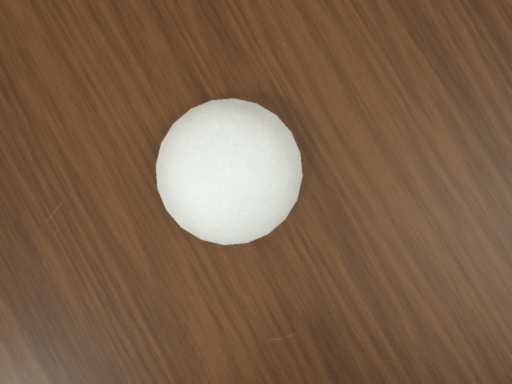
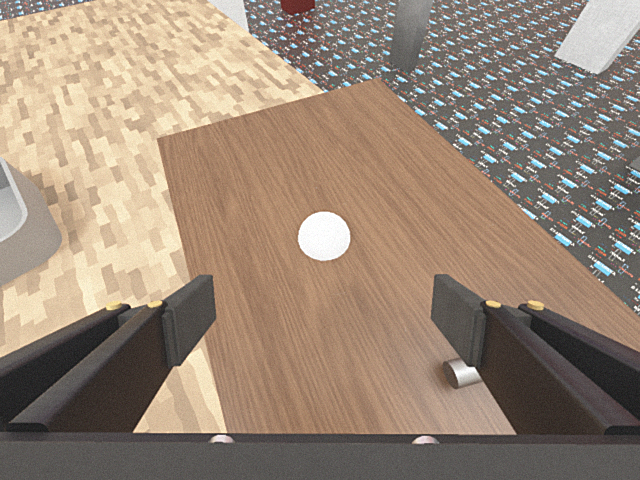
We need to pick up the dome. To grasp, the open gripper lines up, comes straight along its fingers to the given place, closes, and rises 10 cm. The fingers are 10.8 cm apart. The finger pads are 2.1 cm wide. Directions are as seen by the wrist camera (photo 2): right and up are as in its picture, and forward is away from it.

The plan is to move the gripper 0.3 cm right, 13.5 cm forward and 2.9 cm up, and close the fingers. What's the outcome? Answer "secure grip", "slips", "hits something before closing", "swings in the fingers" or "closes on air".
slips

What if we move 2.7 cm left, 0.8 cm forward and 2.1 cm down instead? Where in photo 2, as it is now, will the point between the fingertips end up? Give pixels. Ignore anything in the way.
(271, 334)

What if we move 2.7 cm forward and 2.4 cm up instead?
(322, 248)
